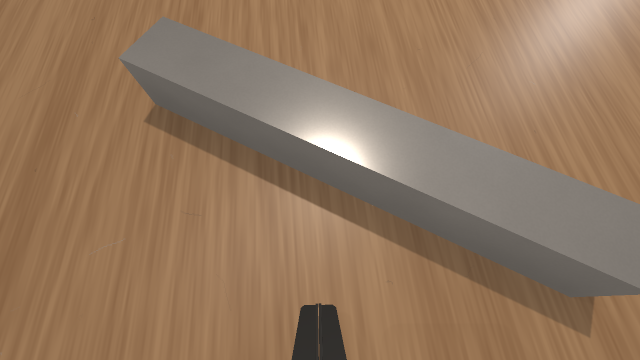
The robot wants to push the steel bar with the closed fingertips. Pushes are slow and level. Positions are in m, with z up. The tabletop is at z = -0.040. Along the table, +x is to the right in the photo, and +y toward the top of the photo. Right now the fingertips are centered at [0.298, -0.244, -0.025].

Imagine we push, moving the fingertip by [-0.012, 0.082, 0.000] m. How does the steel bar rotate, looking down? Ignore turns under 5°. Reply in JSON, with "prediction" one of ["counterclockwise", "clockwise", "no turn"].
{"prediction": "clockwise"}
